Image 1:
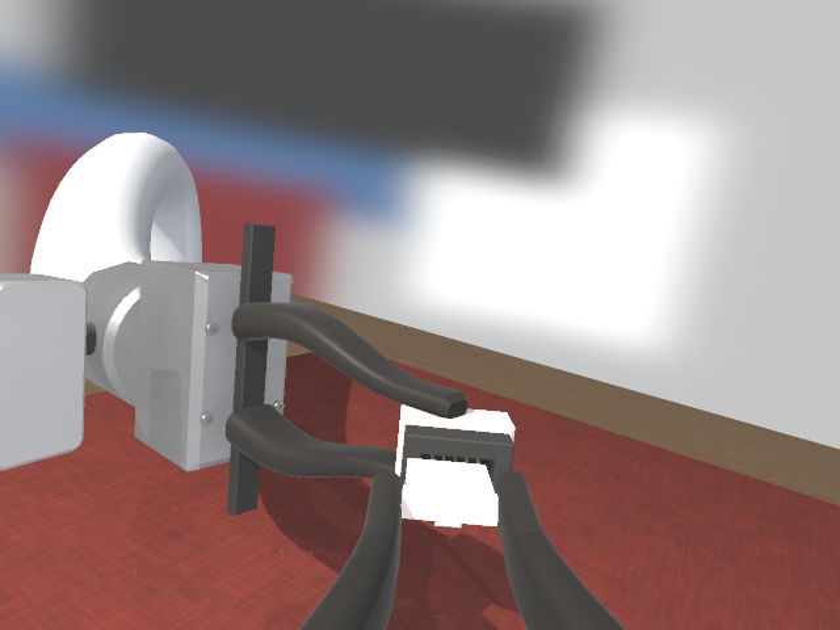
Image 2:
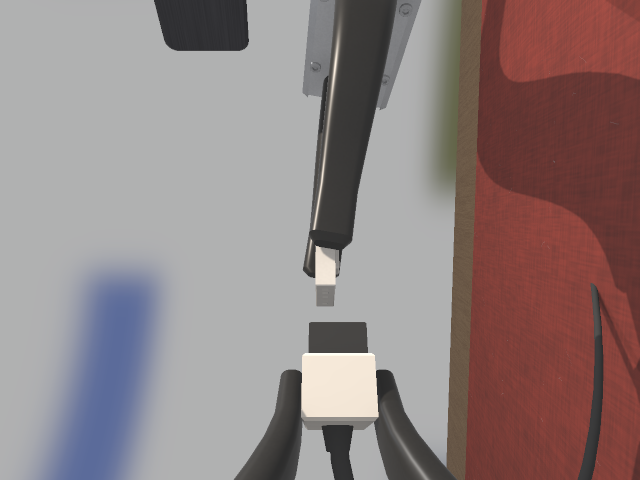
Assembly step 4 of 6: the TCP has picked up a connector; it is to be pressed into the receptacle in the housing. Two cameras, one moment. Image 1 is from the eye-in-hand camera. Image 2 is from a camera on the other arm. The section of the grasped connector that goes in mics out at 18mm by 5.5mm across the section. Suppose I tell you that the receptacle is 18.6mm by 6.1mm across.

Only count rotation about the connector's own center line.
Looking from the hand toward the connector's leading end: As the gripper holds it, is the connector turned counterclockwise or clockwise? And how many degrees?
6° clockwise

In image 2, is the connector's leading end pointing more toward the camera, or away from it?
toward

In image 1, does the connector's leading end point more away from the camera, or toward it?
away

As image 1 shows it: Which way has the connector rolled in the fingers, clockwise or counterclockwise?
clockwise

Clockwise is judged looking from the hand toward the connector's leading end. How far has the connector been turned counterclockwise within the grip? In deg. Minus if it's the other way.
-6
